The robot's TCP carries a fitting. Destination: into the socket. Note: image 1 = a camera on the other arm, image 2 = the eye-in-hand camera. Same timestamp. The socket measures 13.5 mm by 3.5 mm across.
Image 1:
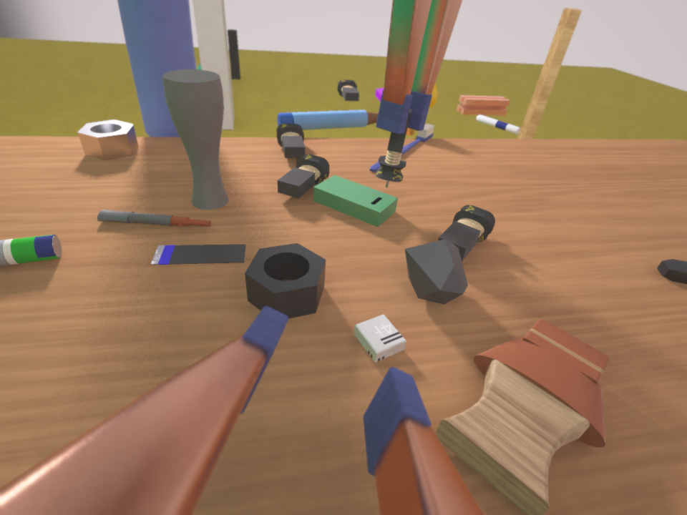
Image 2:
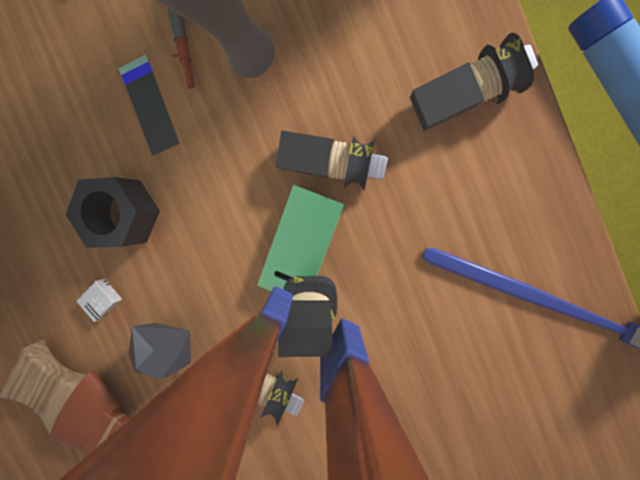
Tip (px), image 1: [387, 185]
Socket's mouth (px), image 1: [376, 200]
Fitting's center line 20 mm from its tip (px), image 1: [392, 160]
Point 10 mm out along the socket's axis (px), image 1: [378, 188]
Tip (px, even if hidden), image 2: [310, 290]
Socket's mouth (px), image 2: [285, 277]
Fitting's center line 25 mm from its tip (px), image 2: [308, 308]
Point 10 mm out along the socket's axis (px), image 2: [280, 281]
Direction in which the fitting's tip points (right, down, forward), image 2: [0.00, -0.15, 0.99]
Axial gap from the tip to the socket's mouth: 0.64 cm
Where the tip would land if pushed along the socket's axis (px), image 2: [312, 287]
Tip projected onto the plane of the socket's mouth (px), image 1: [385, 193]
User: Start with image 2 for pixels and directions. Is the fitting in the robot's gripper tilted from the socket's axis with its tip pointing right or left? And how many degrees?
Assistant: 8° left
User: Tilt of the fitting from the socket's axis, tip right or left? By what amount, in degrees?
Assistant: 8° left
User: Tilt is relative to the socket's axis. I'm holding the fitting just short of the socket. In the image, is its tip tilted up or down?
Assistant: Up
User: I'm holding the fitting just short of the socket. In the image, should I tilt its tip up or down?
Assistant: Down
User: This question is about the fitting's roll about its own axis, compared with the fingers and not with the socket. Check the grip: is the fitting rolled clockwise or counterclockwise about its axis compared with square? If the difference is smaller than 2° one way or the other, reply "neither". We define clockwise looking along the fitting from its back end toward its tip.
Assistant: Counterclockwise
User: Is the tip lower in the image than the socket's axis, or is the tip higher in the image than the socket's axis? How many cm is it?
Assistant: 0.52 cm lower
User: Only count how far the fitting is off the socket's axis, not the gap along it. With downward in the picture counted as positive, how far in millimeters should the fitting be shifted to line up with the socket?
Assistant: -5.2 mm
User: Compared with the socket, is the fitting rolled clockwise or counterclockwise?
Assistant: Counterclockwise
